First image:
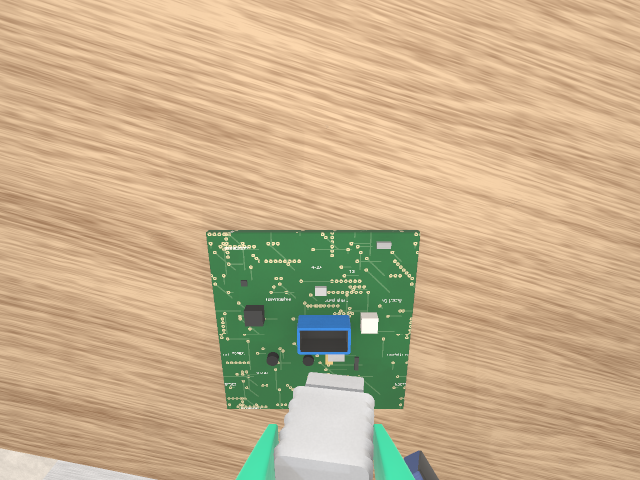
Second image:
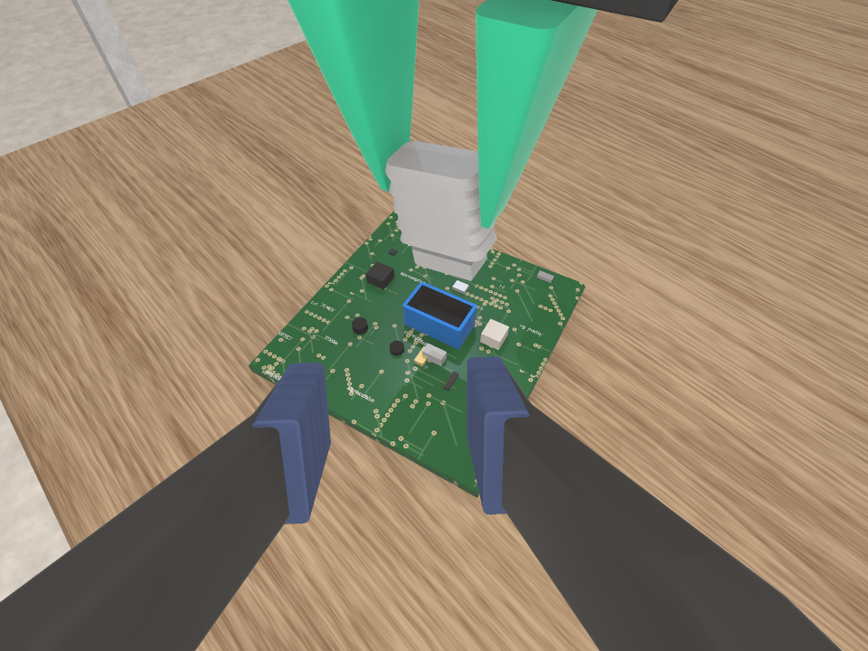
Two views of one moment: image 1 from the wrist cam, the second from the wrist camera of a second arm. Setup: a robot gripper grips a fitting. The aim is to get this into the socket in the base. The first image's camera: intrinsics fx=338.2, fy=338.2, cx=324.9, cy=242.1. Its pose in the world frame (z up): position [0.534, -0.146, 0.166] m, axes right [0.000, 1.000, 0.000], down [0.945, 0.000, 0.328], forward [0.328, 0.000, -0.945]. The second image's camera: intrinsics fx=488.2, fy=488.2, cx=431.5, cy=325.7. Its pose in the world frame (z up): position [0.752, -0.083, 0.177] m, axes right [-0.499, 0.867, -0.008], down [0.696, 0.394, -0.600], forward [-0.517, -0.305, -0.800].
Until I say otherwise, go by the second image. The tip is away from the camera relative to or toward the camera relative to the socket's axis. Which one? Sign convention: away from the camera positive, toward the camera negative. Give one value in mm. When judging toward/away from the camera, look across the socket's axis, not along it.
-4
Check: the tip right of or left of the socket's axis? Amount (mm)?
Right, 4 mm
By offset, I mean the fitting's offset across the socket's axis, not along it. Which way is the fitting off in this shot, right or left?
It's off to the right.
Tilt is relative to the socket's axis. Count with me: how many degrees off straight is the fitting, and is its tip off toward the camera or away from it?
5 degrees, toward the camera.
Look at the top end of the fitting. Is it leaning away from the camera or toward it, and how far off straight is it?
Away from the camera, 5 degrees
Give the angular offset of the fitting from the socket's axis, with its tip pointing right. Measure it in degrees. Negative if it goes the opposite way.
7
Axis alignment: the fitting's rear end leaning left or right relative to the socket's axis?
Left
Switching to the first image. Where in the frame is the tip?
(336, 385)
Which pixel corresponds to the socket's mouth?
(323, 341)
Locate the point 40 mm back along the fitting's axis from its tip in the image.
(321, 473)
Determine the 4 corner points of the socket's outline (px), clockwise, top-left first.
(299, 330), (348, 330), (347, 351), (300, 351)
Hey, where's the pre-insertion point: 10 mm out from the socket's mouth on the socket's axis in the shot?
(323, 353)
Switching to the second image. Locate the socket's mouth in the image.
(439, 305)
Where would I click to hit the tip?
(451, 263)
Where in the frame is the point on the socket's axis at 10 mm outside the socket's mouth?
(439, 289)
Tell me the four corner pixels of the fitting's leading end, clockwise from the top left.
(432, 246), (485, 261), (471, 281), (417, 265)
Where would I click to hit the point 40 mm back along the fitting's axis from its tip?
(437, 164)
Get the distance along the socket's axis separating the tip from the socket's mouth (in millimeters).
29 mm
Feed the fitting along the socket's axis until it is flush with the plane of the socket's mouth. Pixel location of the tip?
(449, 313)
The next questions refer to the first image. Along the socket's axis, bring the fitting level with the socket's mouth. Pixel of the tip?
(334, 343)
